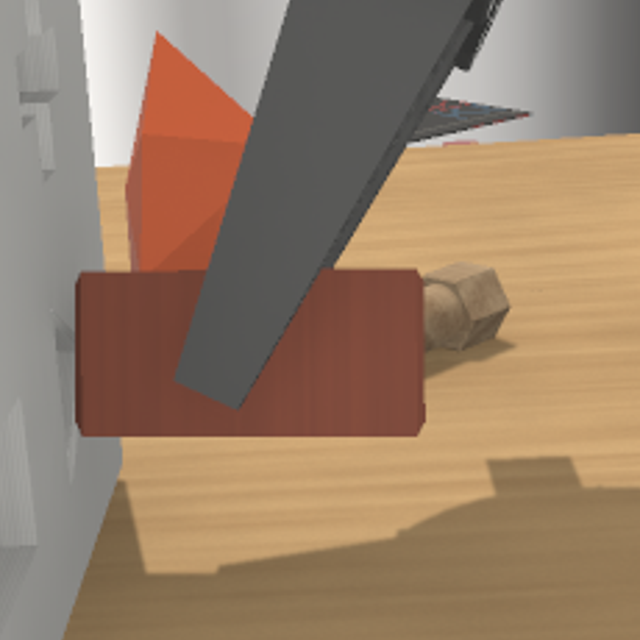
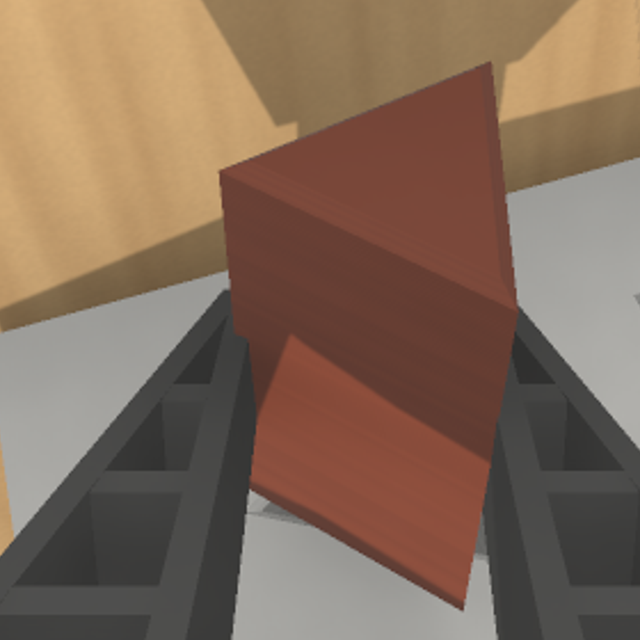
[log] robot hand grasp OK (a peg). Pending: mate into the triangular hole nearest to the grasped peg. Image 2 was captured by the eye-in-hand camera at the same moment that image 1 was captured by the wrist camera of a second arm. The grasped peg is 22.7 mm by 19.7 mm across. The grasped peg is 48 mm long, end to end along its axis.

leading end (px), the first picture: (82, 353)
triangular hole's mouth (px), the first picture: (71, 382)
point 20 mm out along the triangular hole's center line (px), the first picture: (211, 377)
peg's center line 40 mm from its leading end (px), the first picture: (365, 352)
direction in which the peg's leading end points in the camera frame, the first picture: [-0.99, 0.00, 0.12]
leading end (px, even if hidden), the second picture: (387, 496)
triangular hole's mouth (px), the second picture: (395, 464)
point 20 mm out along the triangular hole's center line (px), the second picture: (399, 358)
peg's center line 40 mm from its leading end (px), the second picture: (404, 237)
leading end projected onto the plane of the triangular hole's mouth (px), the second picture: (387, 504)
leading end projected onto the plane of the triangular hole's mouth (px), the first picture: (71, 353)
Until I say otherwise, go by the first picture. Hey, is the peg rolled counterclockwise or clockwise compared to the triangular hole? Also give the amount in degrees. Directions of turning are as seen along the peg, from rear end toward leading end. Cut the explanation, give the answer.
clockwise, 19°
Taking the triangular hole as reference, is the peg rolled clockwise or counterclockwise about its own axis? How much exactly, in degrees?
clockwise, 19°
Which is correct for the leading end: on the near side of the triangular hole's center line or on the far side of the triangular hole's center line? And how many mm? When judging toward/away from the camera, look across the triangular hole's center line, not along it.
far side, 0.8 mm
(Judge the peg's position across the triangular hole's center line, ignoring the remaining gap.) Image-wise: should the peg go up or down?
Down
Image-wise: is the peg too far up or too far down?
Too far up
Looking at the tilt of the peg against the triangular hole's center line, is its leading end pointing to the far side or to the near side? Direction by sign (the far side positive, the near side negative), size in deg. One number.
1
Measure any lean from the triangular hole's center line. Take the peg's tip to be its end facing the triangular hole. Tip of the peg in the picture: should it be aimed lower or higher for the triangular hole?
lower
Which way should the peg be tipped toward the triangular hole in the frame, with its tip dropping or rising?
dropping
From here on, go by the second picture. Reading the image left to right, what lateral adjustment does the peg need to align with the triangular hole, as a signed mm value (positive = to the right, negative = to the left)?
+0.7 mm
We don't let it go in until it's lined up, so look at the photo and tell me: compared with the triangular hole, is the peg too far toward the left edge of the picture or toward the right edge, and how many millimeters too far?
Toward the left edge, 0.7 mm
